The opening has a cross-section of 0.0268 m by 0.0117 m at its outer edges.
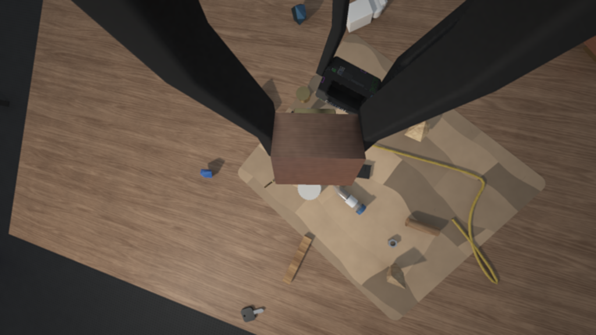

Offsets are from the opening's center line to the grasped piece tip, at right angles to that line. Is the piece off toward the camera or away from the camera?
away from the camera
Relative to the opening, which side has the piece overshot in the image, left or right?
Left
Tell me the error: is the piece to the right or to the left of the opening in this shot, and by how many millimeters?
To the left, 14.0 millimeters
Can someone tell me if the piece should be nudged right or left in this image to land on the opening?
It should be nudged right.
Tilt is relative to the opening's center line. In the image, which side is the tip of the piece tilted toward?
Left
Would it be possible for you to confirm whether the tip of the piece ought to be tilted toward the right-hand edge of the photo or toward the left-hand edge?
It ought to be tilted toward the right-hand edge.
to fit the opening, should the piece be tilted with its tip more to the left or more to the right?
right
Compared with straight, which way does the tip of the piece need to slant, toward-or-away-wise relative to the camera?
Away from the camera
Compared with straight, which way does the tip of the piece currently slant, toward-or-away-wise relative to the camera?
Toward the camera
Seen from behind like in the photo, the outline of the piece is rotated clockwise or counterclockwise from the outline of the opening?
counterclockwise
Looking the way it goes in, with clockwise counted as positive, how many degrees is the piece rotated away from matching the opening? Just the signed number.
-15
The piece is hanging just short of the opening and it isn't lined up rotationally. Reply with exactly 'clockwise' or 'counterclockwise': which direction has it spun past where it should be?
counterclockwise
